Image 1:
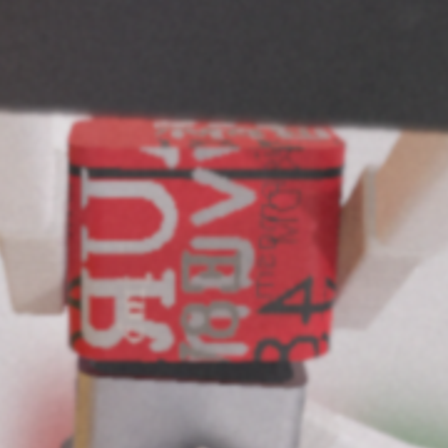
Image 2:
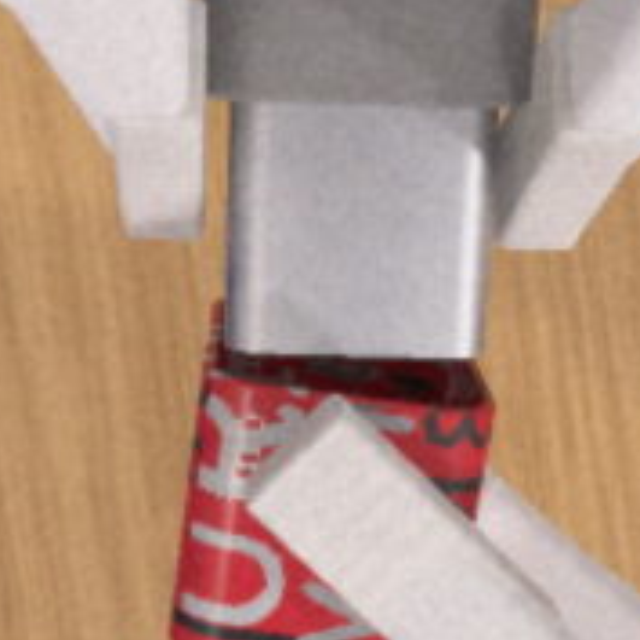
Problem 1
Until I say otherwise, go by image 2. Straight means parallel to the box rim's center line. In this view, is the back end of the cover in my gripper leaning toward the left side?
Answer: Yes
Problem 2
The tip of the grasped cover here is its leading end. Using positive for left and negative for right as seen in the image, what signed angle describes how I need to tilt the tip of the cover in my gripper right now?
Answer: 5.9°
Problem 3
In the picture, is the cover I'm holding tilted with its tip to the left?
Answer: No
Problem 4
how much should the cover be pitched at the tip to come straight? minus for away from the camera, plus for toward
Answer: -2.1°
